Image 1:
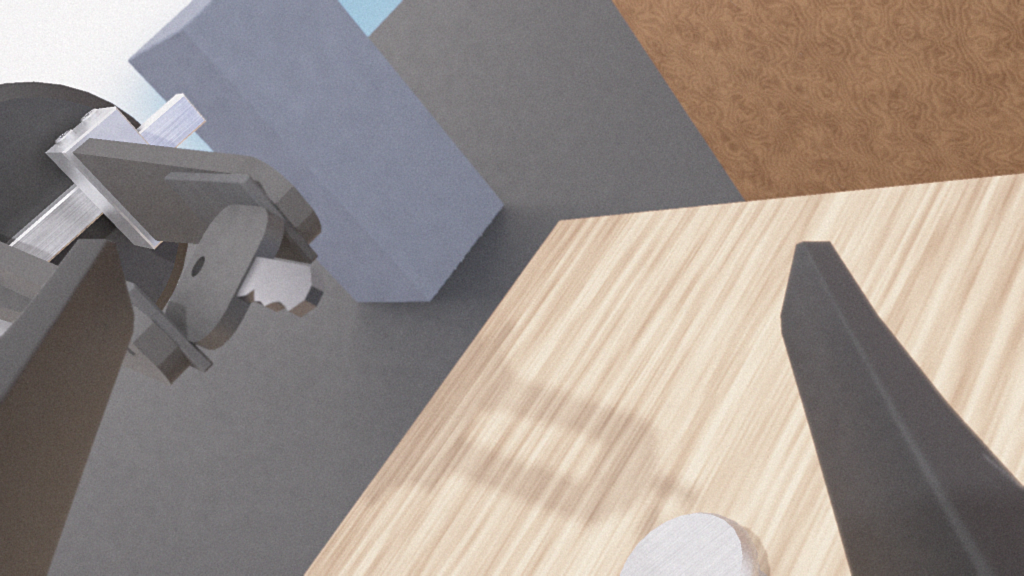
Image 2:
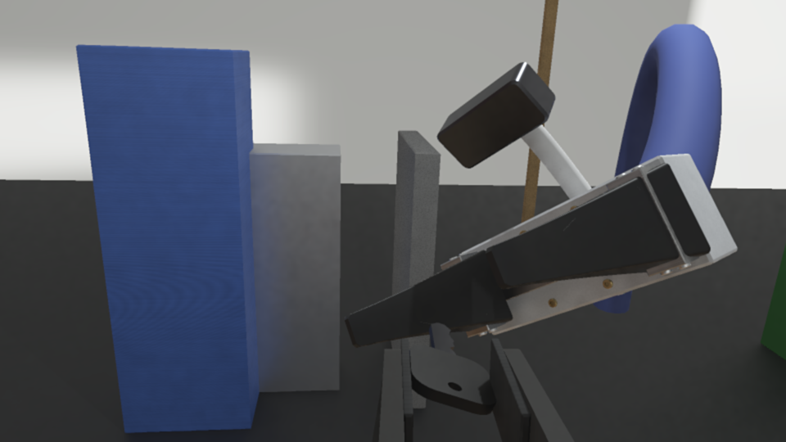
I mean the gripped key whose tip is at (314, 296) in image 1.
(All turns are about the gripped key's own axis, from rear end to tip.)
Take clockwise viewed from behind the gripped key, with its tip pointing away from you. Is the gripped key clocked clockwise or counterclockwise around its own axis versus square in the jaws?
clockwise
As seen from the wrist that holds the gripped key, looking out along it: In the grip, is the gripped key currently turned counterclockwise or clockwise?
clockwise
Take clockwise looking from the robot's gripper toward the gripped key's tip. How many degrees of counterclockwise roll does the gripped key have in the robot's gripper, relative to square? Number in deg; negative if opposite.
-18.8
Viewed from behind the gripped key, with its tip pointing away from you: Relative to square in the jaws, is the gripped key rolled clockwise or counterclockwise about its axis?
clockwise
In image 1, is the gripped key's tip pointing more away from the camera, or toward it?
toward
